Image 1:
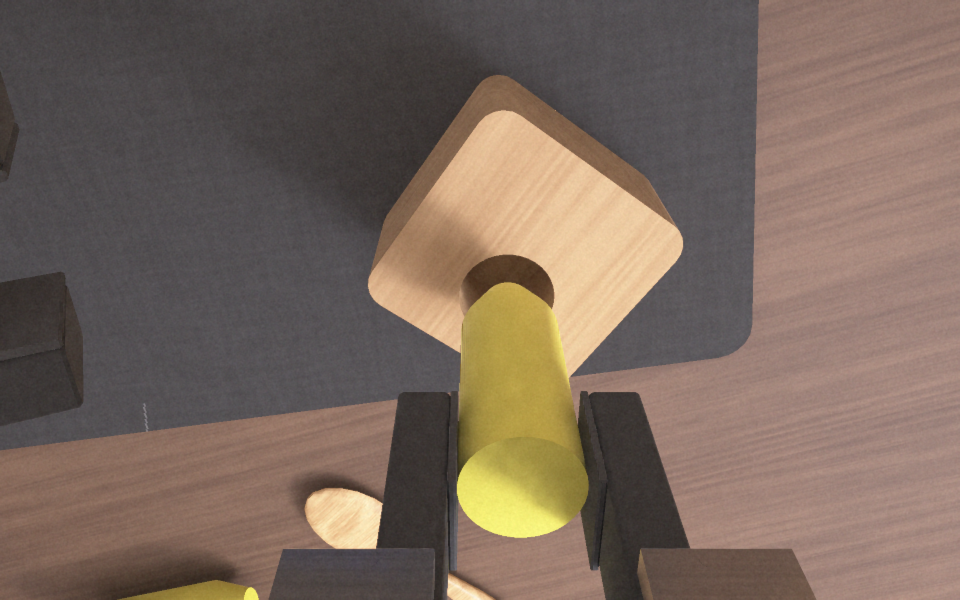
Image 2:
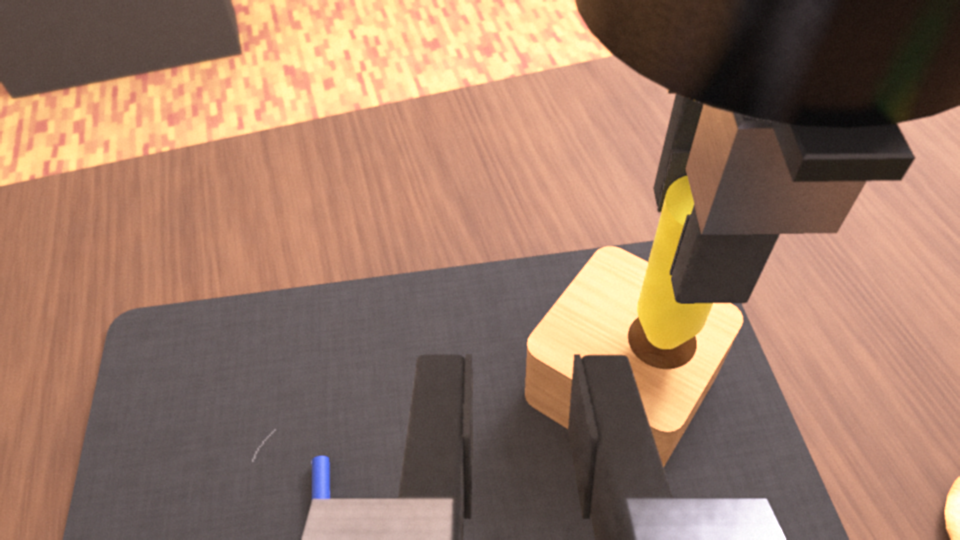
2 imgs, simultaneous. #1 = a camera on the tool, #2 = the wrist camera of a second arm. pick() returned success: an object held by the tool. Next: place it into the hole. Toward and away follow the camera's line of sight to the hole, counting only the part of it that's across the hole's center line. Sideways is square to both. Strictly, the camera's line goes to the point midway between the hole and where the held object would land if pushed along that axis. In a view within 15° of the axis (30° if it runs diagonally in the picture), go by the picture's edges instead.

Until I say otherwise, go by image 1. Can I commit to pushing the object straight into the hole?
Yes. It's lined up and straight, so push it straight in.
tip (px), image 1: [507, 304]
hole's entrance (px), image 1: [506, 297]
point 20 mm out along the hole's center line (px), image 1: [510, 340]
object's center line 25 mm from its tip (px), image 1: [512, 361]
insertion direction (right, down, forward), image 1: [0.00, -0.47, 0.88]
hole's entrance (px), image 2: [662, 339]
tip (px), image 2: [664, 333]
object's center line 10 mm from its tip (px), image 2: [669, 317]
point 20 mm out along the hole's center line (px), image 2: [673, 305]
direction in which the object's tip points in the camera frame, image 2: [0.03, 0.61, 0.79]
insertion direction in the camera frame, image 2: [0.03, 0.61, 0.79]
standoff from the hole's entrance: 3.5 mm
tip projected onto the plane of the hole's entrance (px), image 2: [662, 339]
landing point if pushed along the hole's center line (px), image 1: [506, 297]
